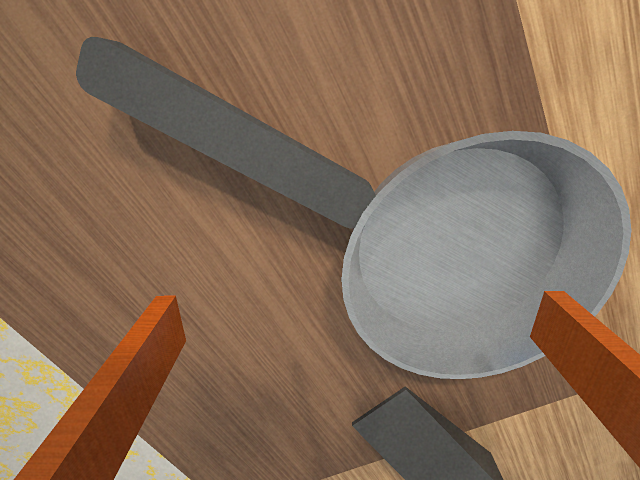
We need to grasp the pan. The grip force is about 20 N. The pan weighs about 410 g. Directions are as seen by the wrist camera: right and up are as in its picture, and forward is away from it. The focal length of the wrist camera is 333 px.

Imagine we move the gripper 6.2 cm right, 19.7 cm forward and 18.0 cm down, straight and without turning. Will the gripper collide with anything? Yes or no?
Yes

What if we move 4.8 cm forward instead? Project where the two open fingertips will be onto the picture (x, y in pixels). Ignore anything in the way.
[229, 290] and [460, 287]

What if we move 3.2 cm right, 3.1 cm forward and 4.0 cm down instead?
[303, 405] and [566, 403]

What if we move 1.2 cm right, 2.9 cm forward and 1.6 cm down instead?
[248, 341] and [517, 338]

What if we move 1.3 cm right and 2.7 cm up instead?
[230, 218] and [582, 214]

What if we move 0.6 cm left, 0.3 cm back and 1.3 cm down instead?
[155, 365] and [517, 361]

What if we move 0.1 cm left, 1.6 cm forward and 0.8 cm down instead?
[199, 329] and [500, 325]

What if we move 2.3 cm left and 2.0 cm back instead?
[38, 337] and [487, 332]

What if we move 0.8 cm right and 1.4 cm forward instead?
[225, 306] and [530, 302]
